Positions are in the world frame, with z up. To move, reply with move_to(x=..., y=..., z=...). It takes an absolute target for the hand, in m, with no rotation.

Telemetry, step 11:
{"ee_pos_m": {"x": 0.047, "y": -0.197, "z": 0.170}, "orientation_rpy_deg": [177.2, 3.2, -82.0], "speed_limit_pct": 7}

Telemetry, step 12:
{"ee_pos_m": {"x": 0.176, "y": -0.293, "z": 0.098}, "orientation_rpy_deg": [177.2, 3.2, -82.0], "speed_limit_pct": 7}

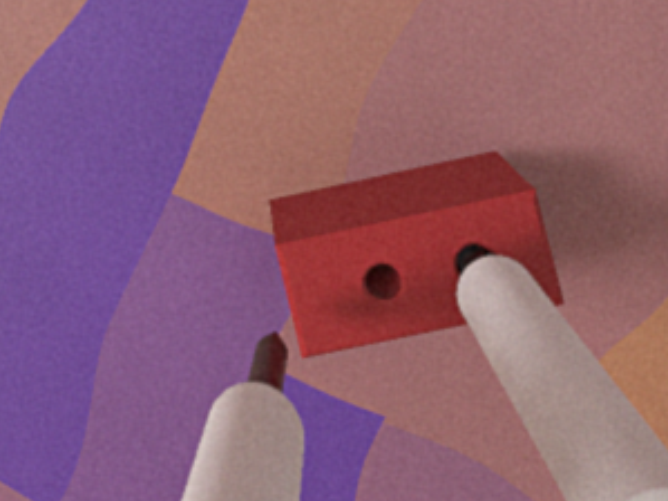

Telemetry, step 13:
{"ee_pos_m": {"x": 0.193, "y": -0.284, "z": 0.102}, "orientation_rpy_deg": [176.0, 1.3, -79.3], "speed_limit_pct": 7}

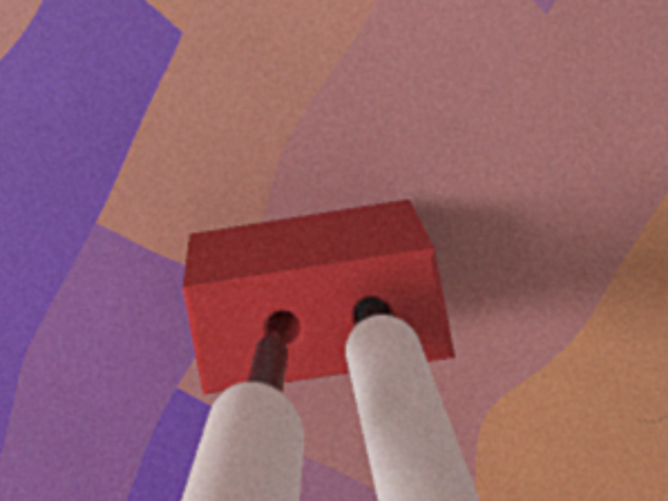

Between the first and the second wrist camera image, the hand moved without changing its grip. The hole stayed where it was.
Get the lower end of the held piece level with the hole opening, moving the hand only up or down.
move_to(x=0.193, y=-0.284, z=0.089)
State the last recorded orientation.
[176.0, 1.3, -79.3]
